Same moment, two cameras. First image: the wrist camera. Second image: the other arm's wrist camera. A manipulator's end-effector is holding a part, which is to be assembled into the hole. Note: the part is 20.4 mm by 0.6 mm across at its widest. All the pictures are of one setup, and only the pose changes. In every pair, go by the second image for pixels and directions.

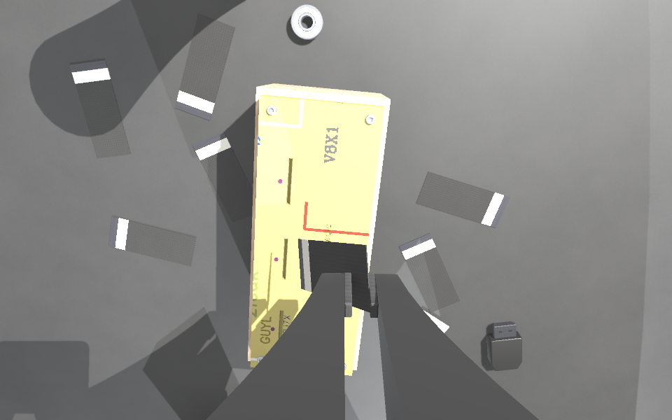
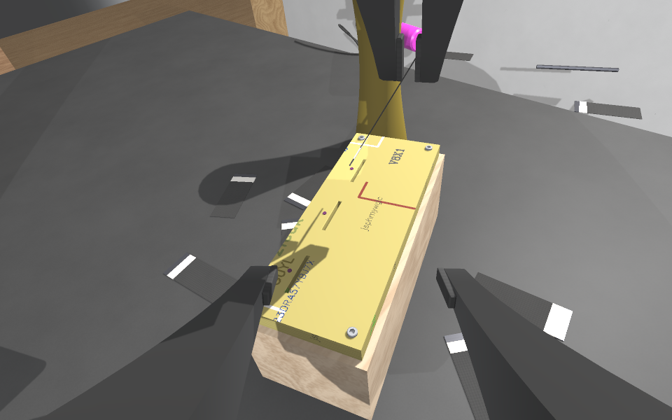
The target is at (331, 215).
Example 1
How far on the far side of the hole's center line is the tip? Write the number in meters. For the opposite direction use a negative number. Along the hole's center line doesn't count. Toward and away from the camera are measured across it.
0.0070

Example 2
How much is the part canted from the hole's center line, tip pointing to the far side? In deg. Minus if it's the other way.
-7

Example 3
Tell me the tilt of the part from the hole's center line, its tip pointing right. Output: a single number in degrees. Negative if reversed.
-34
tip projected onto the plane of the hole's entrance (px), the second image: (357, 203)
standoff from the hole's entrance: 0.0282 m

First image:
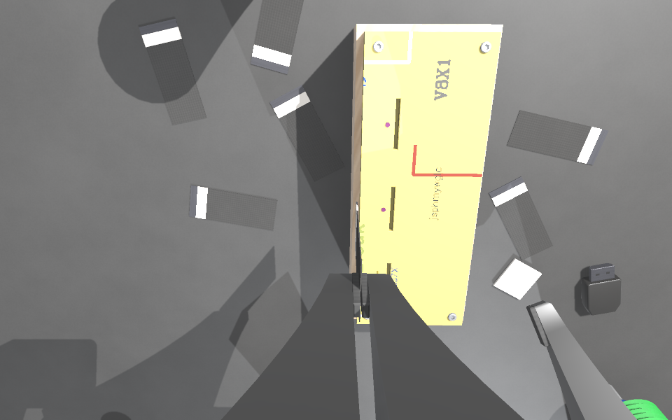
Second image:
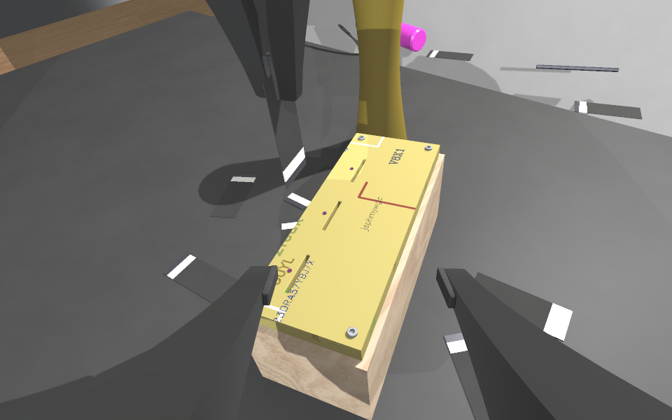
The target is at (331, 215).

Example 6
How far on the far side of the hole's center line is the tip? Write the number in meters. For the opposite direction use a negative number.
0.0099

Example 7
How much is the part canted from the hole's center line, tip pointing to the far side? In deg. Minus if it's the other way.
0

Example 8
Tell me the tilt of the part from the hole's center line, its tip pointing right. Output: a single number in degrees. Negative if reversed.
0
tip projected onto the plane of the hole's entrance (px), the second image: (303, 206)
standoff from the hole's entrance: 0.0207 m
